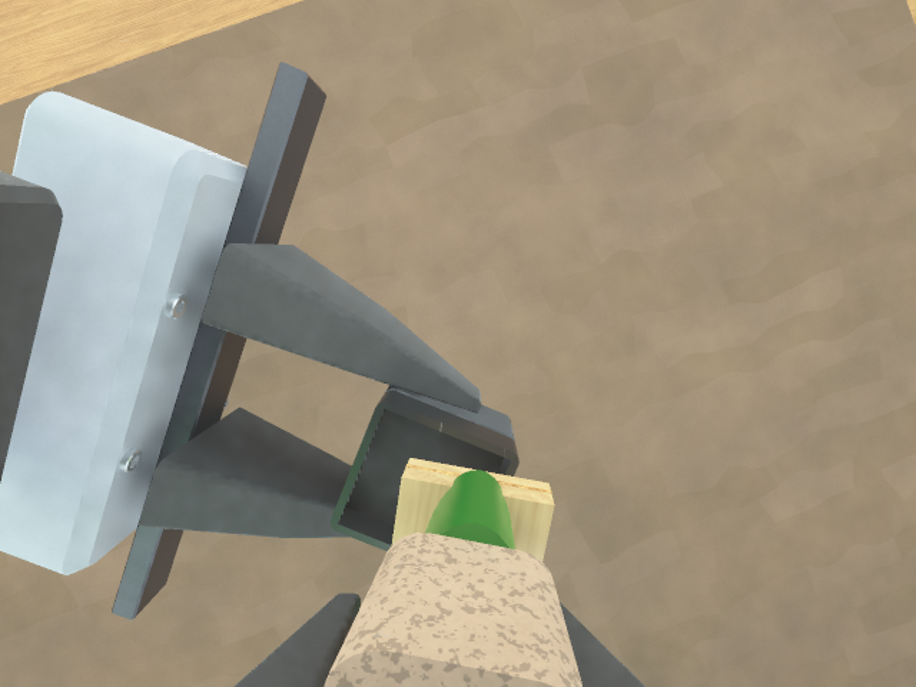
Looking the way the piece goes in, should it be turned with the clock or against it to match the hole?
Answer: With it

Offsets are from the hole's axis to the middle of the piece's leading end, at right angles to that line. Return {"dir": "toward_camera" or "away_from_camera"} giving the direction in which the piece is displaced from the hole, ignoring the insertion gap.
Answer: {"dir": "away_from_camera"}

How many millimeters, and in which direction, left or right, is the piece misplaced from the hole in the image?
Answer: 9.6 mm, right

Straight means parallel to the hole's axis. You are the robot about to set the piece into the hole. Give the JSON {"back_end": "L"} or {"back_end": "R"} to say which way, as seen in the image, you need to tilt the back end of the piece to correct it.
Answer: {"back_end": "R"}

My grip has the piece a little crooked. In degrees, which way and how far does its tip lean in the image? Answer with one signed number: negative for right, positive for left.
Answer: -3°

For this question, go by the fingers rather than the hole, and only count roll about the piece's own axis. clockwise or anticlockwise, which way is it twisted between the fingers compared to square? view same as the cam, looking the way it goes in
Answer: clockwise

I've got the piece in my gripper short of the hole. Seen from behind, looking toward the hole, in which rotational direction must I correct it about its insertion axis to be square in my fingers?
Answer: Counter-clockwise

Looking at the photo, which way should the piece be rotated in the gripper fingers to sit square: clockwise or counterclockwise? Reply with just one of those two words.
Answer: counterclockwise
